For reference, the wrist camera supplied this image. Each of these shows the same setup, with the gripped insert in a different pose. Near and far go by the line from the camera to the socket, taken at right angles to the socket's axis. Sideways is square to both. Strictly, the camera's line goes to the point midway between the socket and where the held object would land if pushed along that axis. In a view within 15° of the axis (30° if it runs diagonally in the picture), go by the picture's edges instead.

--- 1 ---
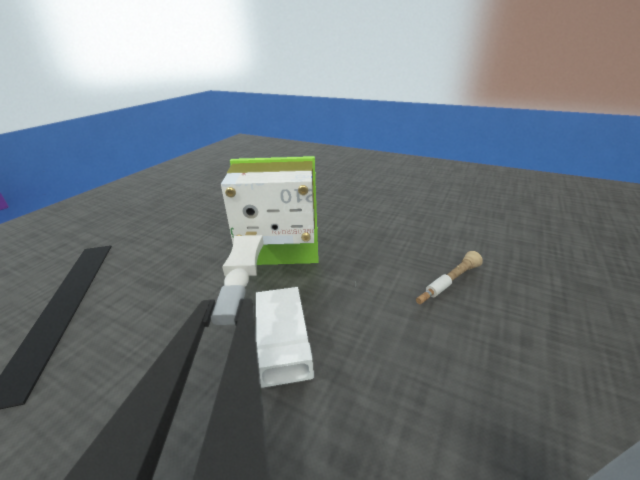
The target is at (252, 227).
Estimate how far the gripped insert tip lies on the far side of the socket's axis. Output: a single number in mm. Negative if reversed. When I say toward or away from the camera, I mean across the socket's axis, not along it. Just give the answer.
0.0

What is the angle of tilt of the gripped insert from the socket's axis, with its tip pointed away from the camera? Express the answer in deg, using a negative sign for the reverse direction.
0

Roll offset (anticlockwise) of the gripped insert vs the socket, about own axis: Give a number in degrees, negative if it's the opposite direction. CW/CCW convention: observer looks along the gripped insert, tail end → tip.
0
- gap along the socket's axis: 6.0 mm

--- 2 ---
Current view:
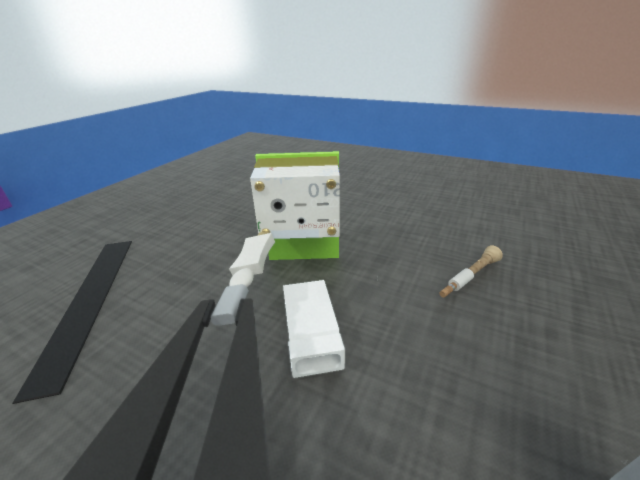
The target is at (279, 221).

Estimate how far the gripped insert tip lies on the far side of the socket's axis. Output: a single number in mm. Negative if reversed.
4.3

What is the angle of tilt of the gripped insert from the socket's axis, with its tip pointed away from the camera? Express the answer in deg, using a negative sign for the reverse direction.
-2

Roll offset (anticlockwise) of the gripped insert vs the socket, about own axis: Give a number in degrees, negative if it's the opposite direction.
15
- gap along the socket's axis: 11.0 mm

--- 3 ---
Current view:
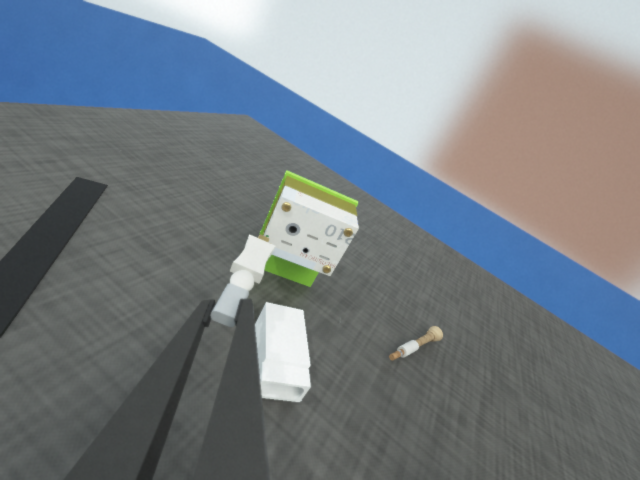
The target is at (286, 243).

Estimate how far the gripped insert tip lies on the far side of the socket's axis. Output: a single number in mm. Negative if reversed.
-7.4

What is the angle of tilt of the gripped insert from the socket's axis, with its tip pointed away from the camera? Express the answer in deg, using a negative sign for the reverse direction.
1

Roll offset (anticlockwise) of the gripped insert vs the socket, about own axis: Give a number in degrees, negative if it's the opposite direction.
0
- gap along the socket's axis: 10.4 mm

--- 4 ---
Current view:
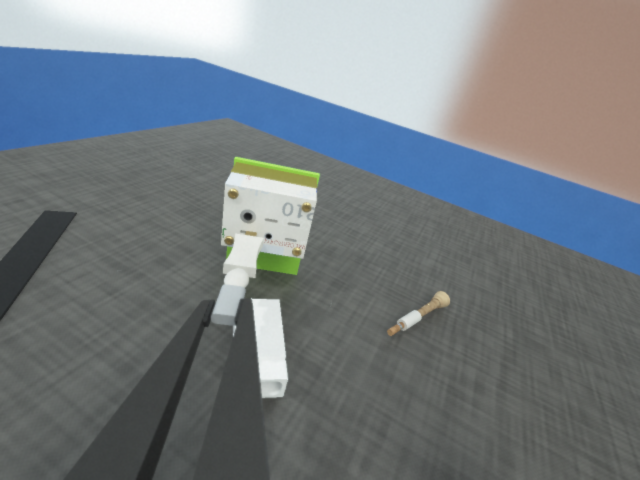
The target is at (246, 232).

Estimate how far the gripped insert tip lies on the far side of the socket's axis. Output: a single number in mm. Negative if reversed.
-1.5

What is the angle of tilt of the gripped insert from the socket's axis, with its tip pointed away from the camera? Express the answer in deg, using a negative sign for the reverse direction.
0

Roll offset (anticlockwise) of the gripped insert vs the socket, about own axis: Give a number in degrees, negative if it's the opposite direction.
1
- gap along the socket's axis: 0.2 mm

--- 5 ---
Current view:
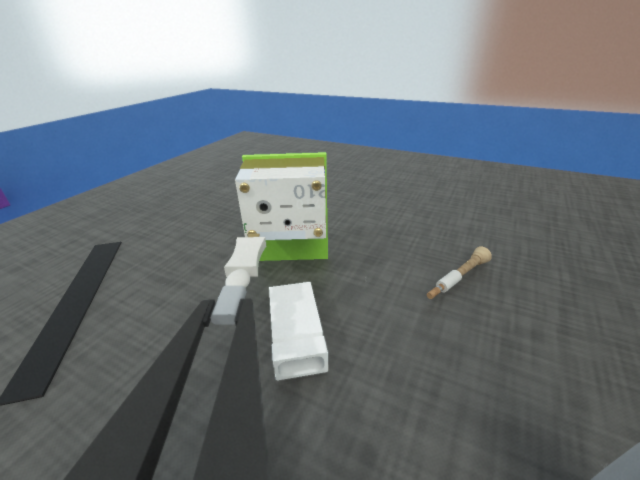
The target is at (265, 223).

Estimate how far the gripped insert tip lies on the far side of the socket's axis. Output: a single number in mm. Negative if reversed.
5.1

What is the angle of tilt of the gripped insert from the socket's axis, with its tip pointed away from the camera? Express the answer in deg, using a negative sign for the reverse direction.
1

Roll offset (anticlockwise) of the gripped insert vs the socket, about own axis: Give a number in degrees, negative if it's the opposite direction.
0
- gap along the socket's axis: 9.4 mm

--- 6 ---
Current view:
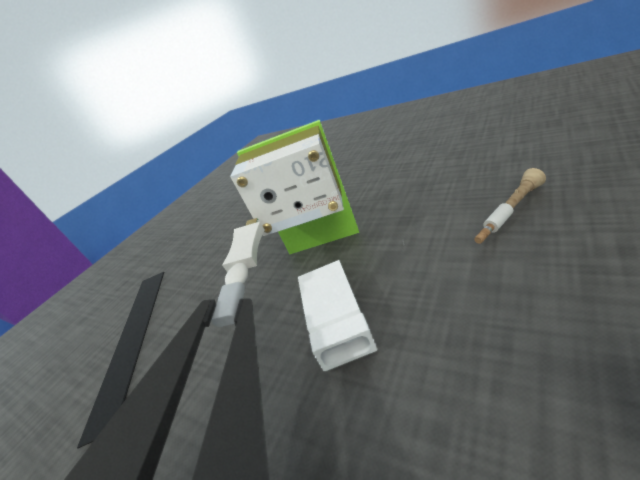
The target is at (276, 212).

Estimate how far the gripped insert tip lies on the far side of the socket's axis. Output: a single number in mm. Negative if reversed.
9.5

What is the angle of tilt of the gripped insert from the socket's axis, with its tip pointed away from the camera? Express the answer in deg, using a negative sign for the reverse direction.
-6

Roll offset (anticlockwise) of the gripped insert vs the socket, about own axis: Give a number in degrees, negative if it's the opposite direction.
0
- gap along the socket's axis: 0.9 mm

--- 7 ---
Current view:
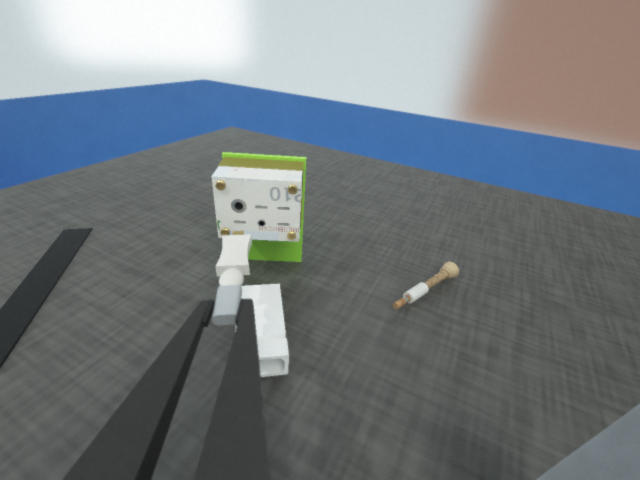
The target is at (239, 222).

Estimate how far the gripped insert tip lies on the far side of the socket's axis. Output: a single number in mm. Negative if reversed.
0.7

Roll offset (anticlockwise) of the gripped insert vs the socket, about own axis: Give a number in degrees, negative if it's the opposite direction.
2
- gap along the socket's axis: 10.8 mm

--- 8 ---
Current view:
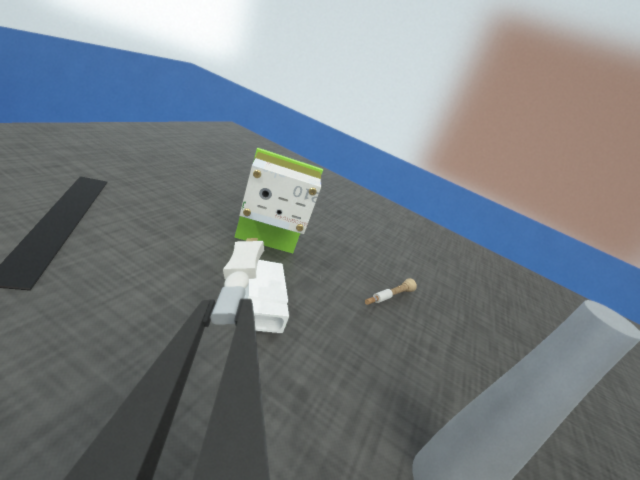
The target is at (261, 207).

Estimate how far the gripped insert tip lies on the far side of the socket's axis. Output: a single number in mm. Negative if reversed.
-3.6

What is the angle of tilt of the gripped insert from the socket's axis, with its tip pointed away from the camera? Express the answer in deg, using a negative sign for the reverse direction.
1
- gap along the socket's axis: 60.2 mm
